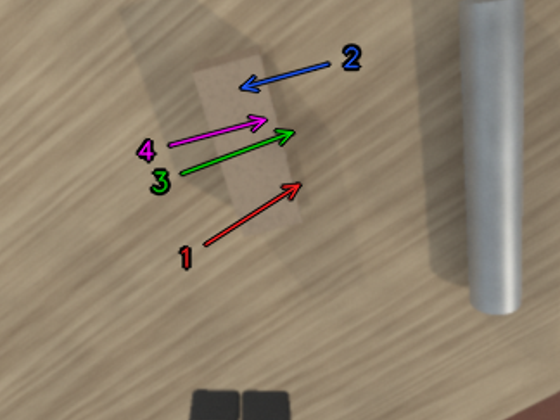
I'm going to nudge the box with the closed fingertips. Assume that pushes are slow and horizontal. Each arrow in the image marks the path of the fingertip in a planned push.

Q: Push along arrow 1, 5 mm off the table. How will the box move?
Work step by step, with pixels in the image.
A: The push goes from [205, 244] to [298, 185].
In the image, it goes mostly right.
The center of mass is at [250, 143]. Projected to the push's height, it's at [250, 137].
The push's line passes below the center of mass.
Pushing right, below the center of mass, turns it counterclockwise.
Answer: It slides, and turns counterclockwise by about 35° (seen from above).
